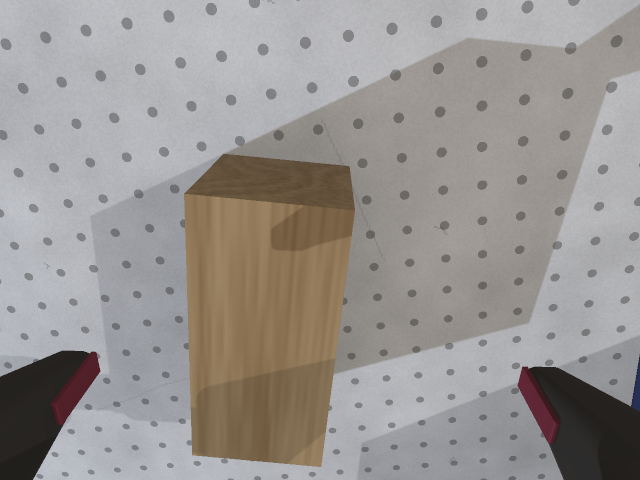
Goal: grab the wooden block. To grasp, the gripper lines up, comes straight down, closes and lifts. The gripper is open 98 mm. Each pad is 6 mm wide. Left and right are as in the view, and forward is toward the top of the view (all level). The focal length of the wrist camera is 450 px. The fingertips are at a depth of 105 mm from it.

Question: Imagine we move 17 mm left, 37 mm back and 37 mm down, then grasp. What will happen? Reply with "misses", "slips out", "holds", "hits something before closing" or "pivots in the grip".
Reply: holds
